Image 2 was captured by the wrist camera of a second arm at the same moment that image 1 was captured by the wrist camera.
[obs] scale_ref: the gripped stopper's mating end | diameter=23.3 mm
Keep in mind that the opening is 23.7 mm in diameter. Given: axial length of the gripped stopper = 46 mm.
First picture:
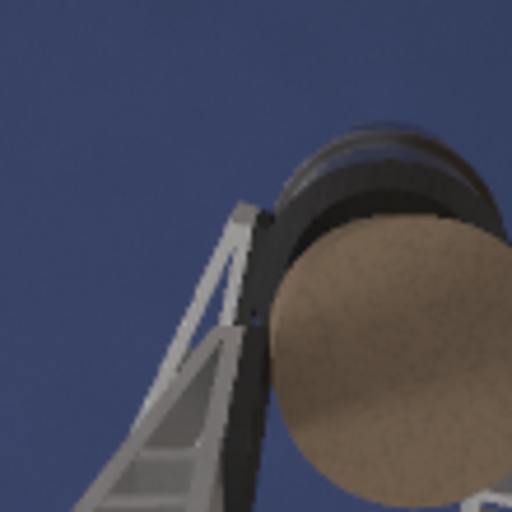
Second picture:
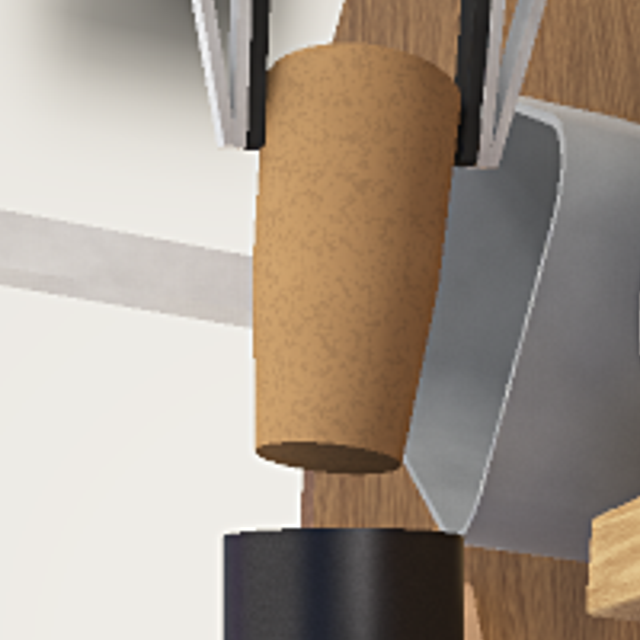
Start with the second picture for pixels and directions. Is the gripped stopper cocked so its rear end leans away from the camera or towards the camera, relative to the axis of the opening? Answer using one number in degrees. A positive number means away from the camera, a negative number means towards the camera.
4
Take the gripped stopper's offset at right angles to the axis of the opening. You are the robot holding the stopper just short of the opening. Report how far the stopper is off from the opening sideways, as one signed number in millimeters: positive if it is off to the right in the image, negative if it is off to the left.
-1.8 mm
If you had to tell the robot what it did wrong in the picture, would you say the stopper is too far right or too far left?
I'd say it's too far left.
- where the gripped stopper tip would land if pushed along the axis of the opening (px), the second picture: [328, 536]
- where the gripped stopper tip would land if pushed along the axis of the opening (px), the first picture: [367, 306]
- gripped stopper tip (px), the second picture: [328, 459]
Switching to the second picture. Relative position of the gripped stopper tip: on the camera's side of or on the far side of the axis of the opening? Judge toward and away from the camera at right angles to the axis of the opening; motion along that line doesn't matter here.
camera's side
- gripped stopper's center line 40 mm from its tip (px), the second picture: [358, 141]
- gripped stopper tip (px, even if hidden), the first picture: [367, 316]
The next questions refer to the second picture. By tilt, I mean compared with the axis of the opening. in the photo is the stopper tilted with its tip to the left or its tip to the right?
left
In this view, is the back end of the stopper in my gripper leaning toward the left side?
No
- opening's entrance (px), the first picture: [387, 292]
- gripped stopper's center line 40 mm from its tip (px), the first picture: [410, 355]
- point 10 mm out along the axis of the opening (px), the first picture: [387, 303]
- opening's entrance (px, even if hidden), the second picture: [343, 537]
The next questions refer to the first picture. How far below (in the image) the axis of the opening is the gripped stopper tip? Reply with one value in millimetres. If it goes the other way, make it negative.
1.6
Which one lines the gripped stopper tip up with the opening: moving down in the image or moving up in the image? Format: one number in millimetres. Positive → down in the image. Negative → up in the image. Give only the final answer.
-1.6
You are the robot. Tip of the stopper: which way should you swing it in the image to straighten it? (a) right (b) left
a
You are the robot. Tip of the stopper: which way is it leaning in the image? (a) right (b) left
b
